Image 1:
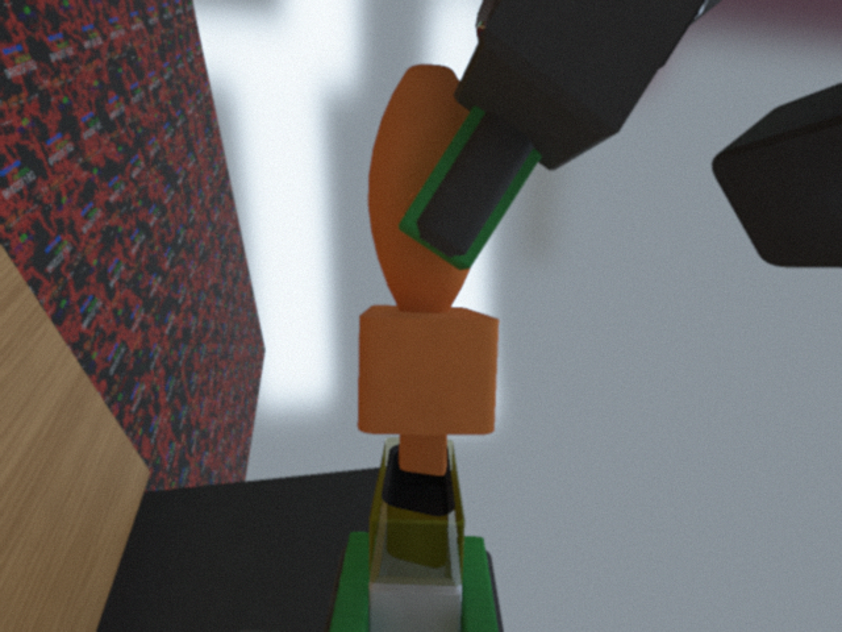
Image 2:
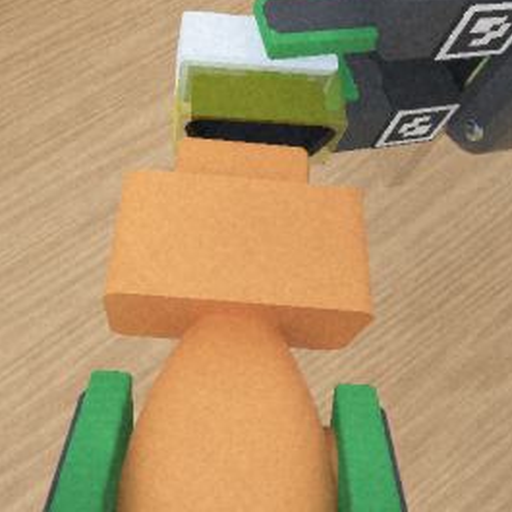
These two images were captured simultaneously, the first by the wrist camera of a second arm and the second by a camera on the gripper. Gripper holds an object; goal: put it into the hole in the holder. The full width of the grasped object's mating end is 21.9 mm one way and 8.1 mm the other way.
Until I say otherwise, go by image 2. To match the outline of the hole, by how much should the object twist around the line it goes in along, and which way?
Clockwise, 3.6°.

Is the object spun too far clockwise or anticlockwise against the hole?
anticlockwise

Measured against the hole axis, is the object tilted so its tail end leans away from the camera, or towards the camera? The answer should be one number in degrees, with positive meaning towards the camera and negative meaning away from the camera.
0.9

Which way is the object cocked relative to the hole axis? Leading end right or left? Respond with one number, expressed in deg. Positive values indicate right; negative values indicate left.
4.3
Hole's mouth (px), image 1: [418, 471]
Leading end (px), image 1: [419, 450]
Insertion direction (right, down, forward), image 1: [-0.02, 0.99, 0.15]
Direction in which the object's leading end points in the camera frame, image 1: [-0.02, 1.00, 0.07]
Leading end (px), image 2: [241, 153]
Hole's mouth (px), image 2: [257, 141]
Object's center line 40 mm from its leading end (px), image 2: [229, 427]
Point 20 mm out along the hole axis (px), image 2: [264, 254]
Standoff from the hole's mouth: 3 mm
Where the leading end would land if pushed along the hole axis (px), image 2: [241, 139]
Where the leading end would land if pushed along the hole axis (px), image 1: [419, 463]
